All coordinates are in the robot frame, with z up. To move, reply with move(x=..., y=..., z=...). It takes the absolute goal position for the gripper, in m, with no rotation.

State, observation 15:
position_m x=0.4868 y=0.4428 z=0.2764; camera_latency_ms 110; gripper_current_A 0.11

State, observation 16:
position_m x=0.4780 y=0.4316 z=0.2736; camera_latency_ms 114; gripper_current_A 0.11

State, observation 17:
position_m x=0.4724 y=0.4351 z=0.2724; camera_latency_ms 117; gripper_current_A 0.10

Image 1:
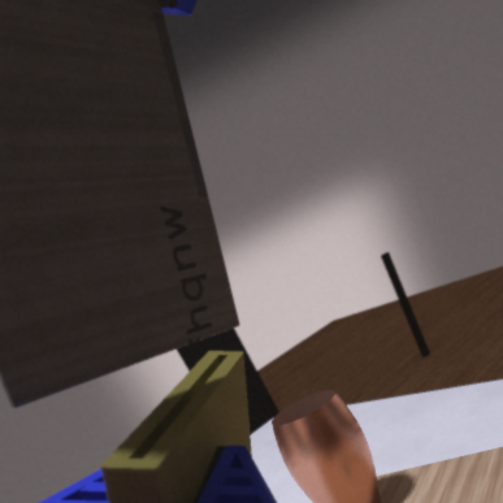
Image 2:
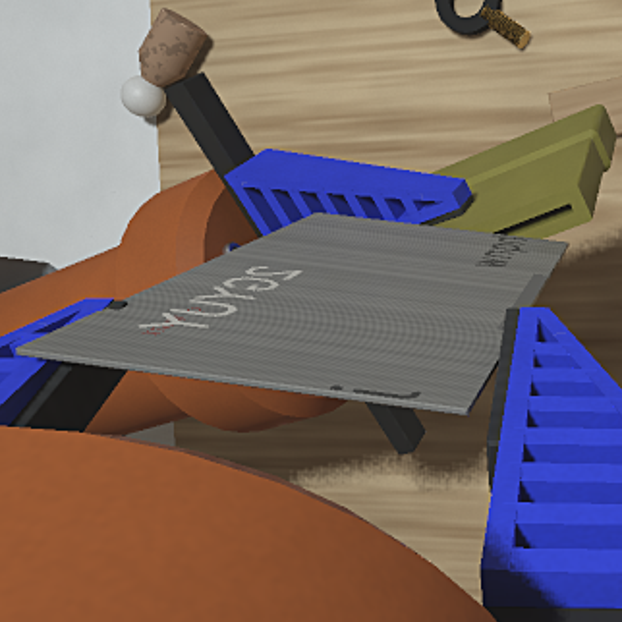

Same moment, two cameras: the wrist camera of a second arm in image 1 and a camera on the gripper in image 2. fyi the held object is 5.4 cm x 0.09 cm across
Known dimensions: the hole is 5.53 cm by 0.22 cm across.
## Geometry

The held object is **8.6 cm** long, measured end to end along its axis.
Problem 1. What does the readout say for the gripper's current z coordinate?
0.2724 m
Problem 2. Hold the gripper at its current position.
move(x=0.4724, y=0.4351, z=0.2724)
